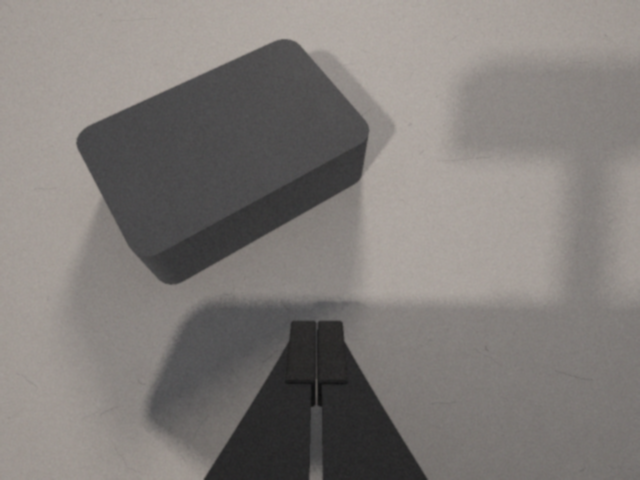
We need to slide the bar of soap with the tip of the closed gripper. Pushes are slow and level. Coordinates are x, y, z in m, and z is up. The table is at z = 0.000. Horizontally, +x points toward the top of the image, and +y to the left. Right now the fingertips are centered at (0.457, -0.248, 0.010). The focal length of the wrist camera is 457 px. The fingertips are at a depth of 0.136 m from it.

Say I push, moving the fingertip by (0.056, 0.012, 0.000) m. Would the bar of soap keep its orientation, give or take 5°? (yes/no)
no

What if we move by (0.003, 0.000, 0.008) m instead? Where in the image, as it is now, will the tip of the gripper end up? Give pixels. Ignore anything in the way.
(316, 315)

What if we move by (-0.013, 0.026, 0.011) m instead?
(217, 368)

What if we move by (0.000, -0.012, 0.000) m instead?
(357, 331)
